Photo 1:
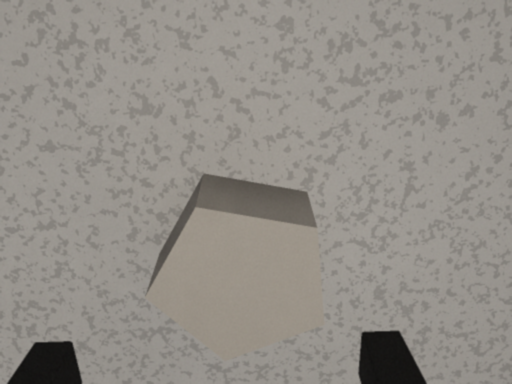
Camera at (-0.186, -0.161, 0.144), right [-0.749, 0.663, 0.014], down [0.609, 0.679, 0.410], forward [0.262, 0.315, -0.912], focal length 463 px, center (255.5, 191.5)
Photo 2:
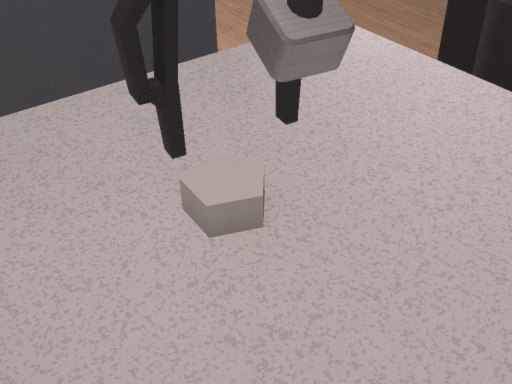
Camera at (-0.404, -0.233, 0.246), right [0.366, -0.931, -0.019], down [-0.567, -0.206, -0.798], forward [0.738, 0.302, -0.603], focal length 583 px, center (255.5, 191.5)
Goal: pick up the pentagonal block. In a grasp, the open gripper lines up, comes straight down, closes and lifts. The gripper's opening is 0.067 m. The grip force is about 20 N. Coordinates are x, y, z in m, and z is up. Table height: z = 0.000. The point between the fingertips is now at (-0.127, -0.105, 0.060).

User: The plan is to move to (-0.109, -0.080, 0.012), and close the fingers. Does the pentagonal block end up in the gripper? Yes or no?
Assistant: No

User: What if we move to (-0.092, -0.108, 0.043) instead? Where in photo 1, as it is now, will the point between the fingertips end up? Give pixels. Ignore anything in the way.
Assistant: (130, 370)

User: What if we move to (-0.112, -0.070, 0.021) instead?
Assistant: (265, 354)
